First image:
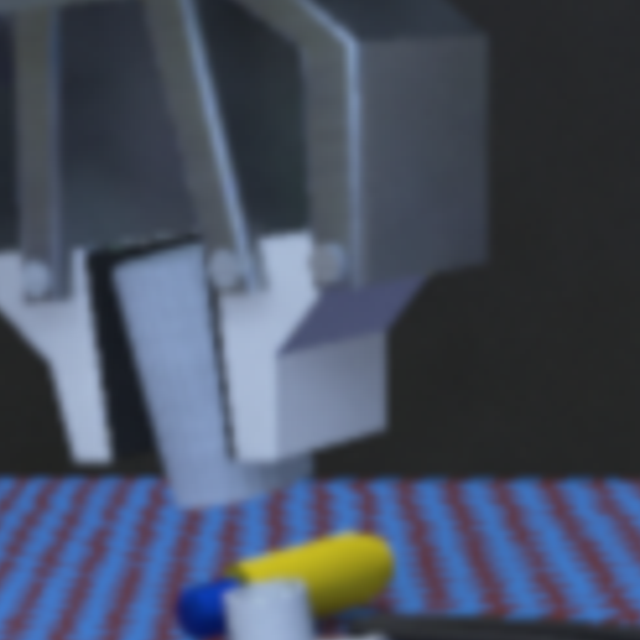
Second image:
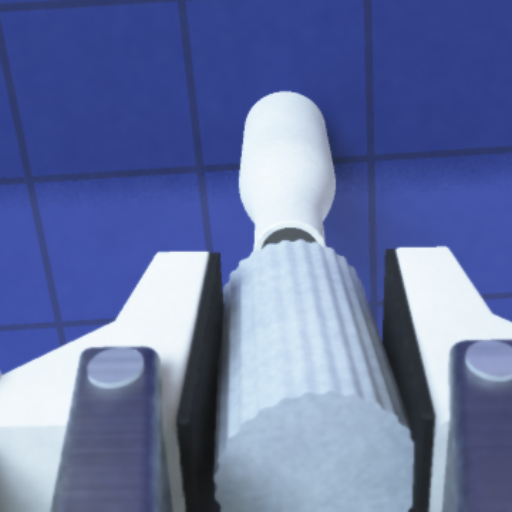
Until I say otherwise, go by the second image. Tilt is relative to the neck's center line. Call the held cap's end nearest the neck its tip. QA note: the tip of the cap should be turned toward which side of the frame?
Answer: Right
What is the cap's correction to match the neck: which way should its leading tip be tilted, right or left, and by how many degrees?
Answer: Right, 3 degrees
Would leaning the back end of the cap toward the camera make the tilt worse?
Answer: Yes
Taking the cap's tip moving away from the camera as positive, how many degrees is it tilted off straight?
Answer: 4°
